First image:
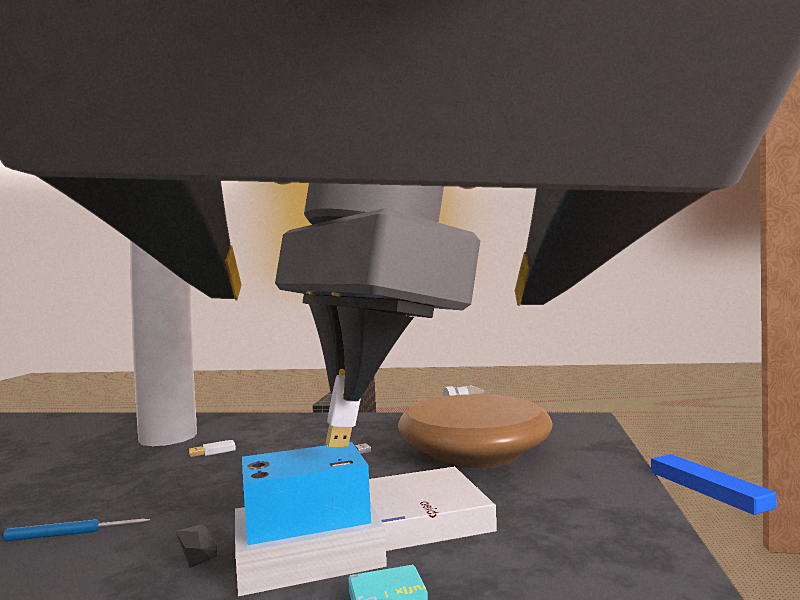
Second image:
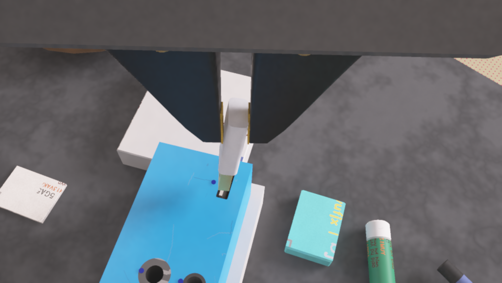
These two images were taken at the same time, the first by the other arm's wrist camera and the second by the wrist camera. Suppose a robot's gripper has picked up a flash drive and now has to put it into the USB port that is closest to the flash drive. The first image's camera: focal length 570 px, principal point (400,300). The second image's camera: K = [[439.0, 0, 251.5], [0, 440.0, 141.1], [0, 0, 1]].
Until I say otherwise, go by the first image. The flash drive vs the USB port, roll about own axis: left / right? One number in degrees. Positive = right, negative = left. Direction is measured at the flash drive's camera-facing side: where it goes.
14
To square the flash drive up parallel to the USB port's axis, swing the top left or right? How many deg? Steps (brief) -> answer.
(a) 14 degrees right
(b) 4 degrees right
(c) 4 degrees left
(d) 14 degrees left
Leading end at (336,445)
20 mm back along its center line: (343,410)
If it were straight, that would be at (334,409)
The difference has a component of 8.8 px right
At about 1.86 px/mm, that's 8.8 / 1.86 = 4.7 mm
Its top leans asin(4.7 / 20) = 14° that way, so its leading end points left
Answer: d
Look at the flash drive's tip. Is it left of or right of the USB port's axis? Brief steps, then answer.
Leading end at (336,445), USB port at (341,463)
Gap along the axis ≈ 10.1 mm
Pushed straight in, it lands at (337,463)
Its miss has a component of 3.6 px left
Scale that way ≈ 1.85 px/mm
Offset = 3.6 / 1.85 = 1.9 mm
Answer: Left
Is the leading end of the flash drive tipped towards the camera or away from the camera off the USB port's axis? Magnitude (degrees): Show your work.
If it were straight, the flash drive would be seen about 73° from end-on
It's seen about 70° from end-on
Its top leans 73 - 70 = 3° towards the camera, so its leading end points away from the camera
Answer: Away, 3 degrees
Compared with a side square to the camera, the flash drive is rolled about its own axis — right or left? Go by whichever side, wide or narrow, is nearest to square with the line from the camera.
Right
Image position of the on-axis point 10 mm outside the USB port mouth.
(340,445)
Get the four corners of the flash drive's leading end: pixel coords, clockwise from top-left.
(325,444), (345,443), (348,447), (328,447)
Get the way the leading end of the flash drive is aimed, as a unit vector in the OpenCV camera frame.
[-0.20, 0.98, 0.09]
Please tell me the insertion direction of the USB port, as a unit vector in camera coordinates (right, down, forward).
[0.05, 1.00, 0.06]
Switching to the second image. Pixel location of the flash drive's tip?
(223,178)
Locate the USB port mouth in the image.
(225,185)
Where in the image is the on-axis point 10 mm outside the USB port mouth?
(225,174)
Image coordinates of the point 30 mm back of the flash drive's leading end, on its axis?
(234,128)
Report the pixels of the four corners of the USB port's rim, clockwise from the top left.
(223,171), (235,173), (227,199), (215,196)
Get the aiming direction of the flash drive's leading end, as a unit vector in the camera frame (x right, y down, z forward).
[-0.18, 0.66, 0.73]
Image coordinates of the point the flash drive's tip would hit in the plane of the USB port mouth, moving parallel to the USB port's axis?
(224,189)
